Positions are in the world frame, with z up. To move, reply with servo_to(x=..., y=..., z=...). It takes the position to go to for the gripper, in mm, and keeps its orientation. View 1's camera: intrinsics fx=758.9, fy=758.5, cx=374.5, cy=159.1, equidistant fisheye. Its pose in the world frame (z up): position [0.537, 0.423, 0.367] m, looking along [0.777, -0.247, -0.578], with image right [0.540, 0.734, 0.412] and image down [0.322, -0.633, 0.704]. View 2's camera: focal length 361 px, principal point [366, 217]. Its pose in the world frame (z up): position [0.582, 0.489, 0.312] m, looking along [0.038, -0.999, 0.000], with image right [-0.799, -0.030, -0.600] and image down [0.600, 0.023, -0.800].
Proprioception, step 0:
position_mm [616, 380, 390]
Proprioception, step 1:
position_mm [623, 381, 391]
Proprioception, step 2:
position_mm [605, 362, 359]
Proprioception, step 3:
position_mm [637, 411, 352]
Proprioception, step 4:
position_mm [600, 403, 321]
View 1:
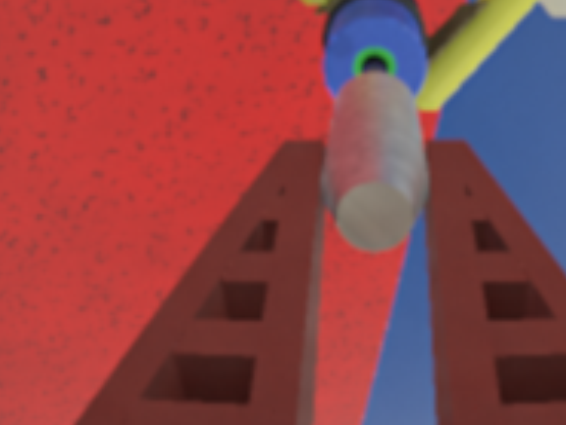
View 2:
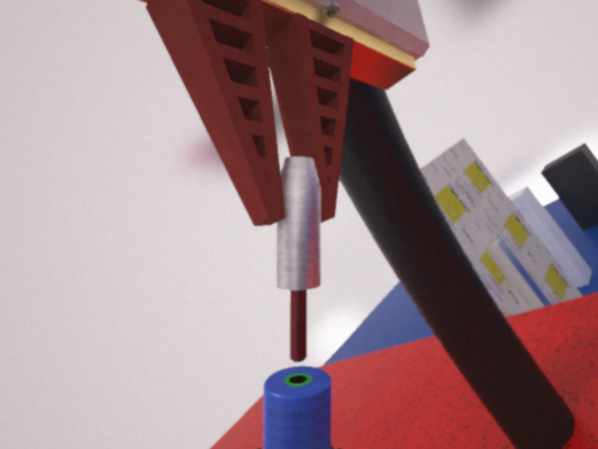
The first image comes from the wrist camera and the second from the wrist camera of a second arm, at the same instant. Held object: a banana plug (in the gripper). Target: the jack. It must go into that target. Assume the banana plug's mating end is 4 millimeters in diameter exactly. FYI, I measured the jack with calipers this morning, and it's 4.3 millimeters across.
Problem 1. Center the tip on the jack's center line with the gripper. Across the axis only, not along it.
servo_to(x=600, y=403, z=321)
